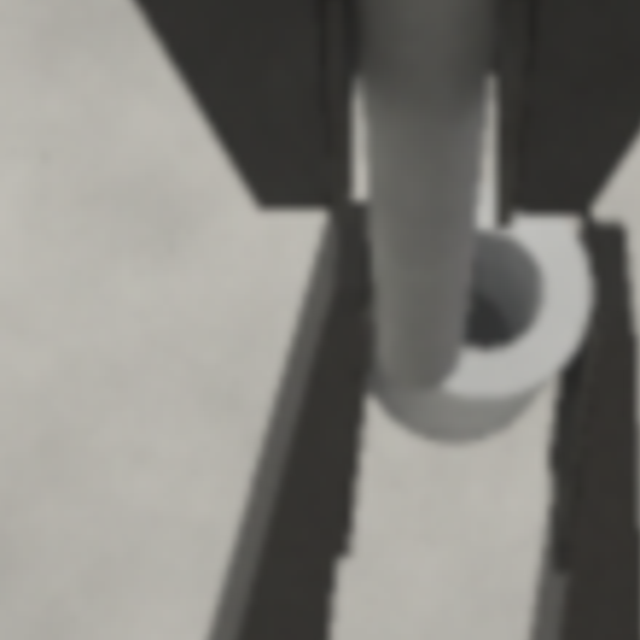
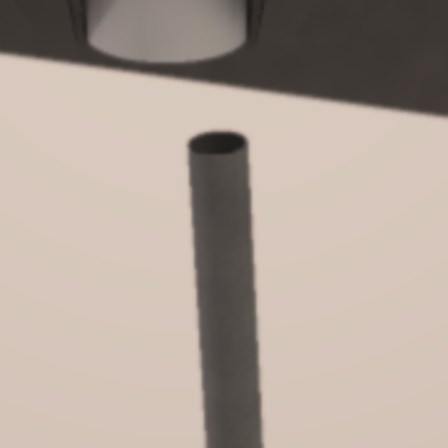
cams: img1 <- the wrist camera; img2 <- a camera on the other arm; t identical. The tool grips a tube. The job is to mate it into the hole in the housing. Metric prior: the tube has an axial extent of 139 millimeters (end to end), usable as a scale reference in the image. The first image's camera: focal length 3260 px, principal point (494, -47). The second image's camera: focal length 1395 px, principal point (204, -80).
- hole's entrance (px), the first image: (485, 290)
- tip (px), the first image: (420, 349)
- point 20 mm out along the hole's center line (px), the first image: (507, 247)
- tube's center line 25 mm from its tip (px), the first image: (421, 299)
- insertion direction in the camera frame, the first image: [-0.09, 0.25, 0.96]
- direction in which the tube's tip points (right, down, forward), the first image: [-0.02, 0.25, 0.97]
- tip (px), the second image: (217, 142)
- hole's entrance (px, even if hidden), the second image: (166, 33)
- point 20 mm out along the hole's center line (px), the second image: (166, 206)
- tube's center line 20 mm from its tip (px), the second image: (227, 316)
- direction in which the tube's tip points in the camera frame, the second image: [-0.05, -0.96, -0.26]
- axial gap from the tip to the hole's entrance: 9.6 mm
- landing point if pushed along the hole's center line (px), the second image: (218, 55)
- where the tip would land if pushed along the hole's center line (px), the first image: (412, 366)
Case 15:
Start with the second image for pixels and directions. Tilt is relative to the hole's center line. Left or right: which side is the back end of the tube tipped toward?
Right
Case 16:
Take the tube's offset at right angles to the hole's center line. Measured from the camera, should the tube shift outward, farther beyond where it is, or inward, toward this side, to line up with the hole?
Outward
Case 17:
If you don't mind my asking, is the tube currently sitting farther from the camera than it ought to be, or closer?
closer
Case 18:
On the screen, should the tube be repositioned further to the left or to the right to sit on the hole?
It should be repositioned further to the left.
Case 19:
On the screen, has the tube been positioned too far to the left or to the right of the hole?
It has been positioned too far to the right.
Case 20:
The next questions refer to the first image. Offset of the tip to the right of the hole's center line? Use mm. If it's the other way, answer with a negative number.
-5.7
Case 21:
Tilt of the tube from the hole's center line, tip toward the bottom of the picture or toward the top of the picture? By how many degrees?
0°
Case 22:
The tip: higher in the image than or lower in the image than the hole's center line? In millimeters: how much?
6.0 mm lower
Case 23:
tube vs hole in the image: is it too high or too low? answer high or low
low
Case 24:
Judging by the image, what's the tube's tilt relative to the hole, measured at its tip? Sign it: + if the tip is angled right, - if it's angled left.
3°
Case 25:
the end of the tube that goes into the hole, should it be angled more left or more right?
left
